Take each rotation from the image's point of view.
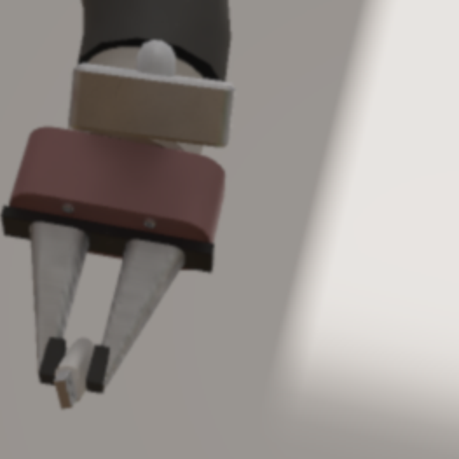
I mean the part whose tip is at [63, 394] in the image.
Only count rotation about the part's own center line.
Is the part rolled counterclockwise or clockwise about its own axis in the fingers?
counterclockwise

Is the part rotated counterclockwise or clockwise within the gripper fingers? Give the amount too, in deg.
20.9 deg counterclockwise

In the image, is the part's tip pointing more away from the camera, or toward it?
toward
